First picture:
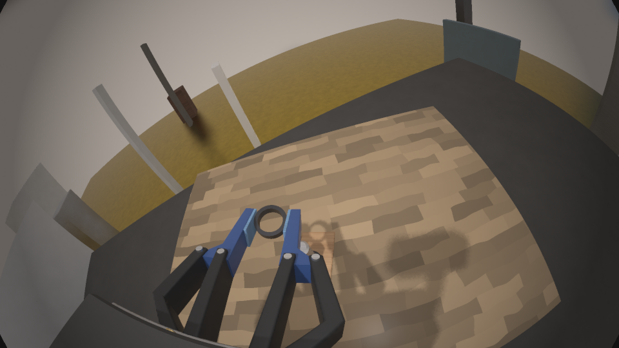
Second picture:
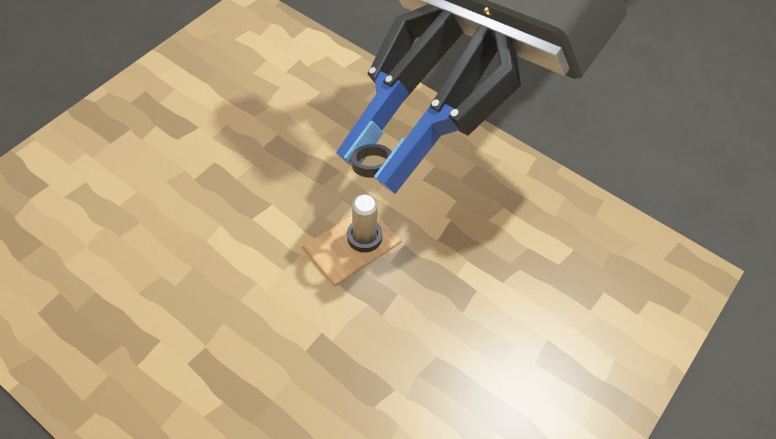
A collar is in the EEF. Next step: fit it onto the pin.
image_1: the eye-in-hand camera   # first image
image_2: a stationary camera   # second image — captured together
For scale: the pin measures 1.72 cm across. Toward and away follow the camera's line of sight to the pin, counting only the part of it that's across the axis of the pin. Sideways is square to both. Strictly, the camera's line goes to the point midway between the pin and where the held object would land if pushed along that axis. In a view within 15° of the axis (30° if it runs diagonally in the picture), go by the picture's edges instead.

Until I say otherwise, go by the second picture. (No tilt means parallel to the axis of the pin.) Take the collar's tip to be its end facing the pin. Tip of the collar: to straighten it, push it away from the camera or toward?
Away

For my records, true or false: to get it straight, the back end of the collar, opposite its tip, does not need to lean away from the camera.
True

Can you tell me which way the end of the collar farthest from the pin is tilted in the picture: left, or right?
Left

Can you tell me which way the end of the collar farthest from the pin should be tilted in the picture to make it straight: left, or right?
Right

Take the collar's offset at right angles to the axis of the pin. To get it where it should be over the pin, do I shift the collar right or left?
left

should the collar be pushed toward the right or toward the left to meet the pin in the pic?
toward the left

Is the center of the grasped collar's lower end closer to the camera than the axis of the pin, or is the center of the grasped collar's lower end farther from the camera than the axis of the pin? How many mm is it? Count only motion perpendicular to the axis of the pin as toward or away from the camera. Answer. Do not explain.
5 mm closer

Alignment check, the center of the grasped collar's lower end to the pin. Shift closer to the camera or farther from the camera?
farther

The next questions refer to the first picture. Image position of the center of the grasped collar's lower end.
(271, 223)

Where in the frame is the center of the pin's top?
(299, 247)

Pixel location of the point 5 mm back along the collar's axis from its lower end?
(270, 220)

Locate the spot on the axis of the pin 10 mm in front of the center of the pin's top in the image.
(296, 243)

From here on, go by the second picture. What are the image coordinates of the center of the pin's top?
(364, 203)

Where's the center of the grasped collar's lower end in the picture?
(372, 165)

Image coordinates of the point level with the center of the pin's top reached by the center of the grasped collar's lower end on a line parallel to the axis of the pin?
(371, 209)

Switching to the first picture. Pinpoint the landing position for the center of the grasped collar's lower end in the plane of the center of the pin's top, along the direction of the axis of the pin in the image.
(292, 248)

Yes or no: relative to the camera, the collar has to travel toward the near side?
Yes
